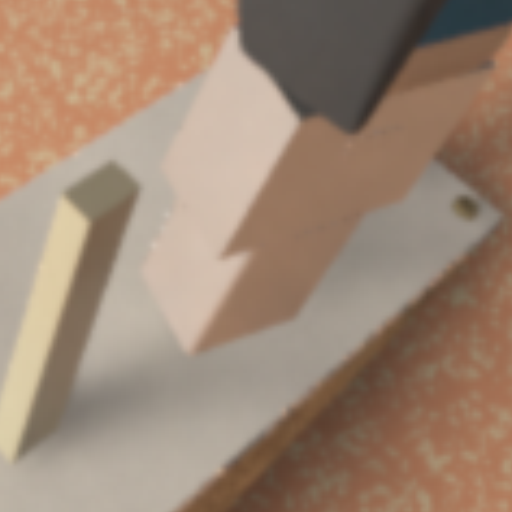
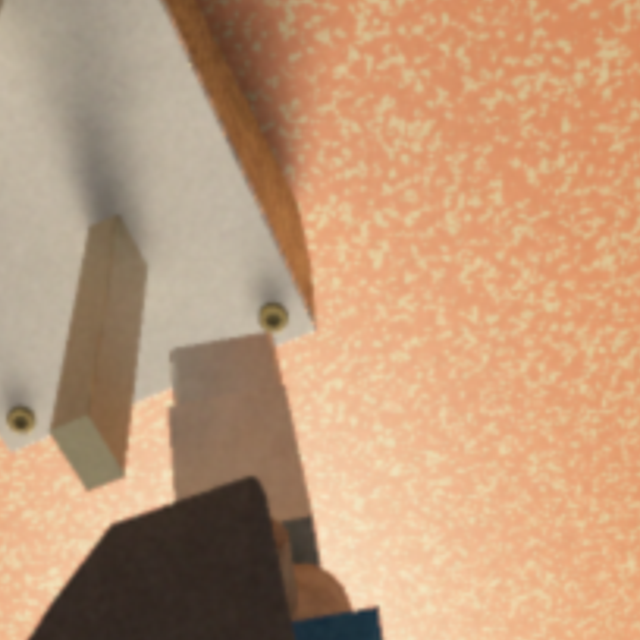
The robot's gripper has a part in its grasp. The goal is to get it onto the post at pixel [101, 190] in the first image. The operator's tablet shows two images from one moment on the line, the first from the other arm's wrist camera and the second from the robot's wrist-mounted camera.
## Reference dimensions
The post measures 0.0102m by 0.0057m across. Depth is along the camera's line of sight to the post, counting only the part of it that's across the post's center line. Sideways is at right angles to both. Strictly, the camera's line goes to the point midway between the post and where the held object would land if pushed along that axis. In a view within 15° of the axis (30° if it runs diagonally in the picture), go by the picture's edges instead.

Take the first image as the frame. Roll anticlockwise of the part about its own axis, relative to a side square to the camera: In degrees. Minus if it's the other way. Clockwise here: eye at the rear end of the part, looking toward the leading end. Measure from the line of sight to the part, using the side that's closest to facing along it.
-31.5
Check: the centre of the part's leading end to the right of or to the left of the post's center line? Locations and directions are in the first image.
Right
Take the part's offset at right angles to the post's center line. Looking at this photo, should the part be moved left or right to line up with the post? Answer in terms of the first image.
It should be moved left.
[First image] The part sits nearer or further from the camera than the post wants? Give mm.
Nearer, 9.2 mm.
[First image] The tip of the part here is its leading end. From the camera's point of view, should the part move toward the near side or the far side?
Toward the far side.
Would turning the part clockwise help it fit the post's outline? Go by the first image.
No.
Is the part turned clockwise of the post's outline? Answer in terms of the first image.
Yes.
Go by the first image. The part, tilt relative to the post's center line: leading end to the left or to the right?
Left
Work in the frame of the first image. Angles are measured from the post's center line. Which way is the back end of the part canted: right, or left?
It's canted right.
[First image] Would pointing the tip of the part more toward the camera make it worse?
No
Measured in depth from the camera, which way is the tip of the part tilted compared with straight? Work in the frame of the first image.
Away from the camera
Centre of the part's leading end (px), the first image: (217, 293)
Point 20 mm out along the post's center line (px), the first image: (134, 89)
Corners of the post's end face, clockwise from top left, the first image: (60, 193), (112, 158), (142, 187), (90, 222)
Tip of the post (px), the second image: (87, 454)
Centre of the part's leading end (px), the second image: (232, 401)
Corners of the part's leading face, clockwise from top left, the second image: (167, 347), (272, 329), (293, 452), (194, 469)
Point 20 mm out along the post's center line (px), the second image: (73, 549)
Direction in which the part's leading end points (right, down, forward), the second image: [-0.13, -0.61, 0.78]
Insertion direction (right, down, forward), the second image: [-0.05, -0.65, 0.76]
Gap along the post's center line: 1.3 mm
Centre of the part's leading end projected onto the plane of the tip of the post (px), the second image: (232, 396)
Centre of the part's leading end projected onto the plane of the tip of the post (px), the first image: (215, 299)
